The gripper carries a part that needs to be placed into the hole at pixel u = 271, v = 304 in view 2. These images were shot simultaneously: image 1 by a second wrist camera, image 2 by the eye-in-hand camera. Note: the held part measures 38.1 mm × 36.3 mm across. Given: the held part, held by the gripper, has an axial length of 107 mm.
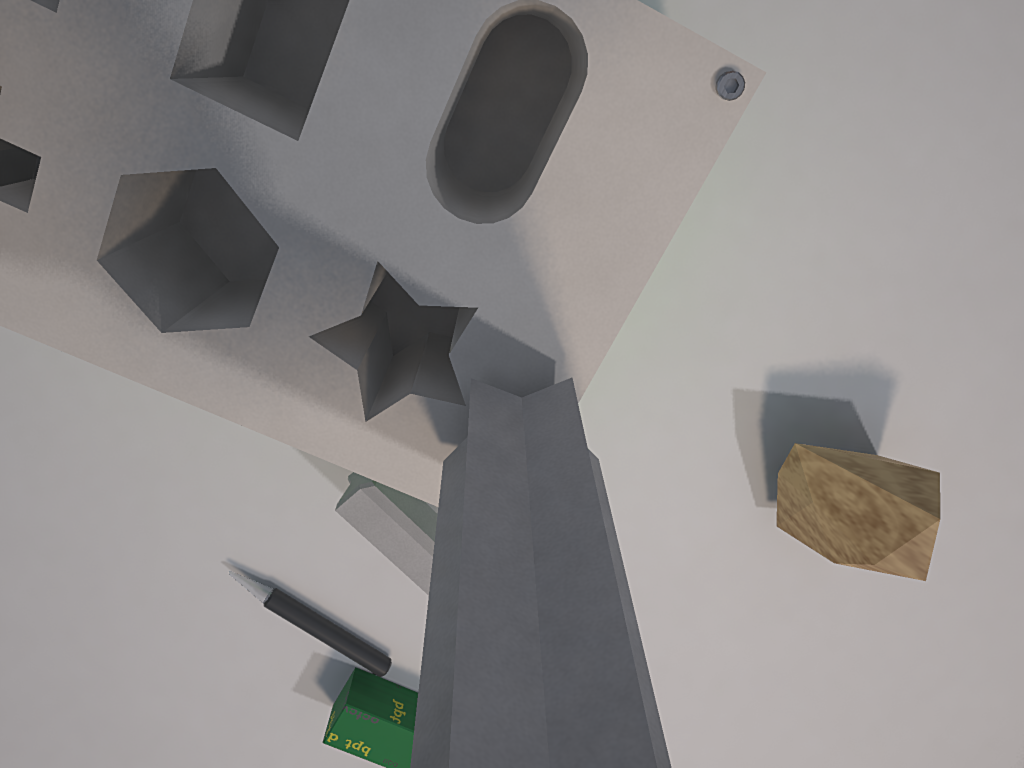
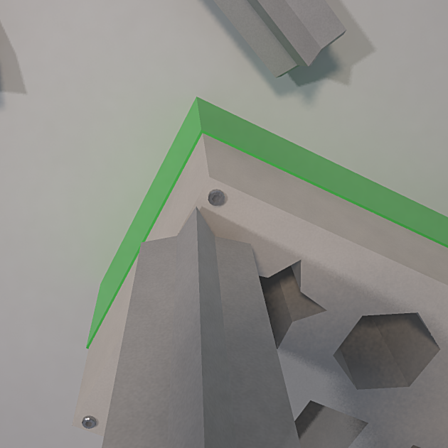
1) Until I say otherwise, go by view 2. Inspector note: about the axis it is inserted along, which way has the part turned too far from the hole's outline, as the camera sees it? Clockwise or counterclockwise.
counterclockwise
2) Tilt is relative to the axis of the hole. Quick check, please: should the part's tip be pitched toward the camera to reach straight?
Yes
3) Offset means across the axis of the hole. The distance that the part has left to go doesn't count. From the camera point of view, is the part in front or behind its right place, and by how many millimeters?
In front, 26.7 mm
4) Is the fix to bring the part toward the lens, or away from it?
Away from the lens, 26.7 mm.
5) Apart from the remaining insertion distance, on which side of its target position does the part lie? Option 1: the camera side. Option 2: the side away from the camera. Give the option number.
1
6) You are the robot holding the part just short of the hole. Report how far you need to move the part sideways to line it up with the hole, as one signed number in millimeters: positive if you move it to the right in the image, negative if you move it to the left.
+24.1 mm
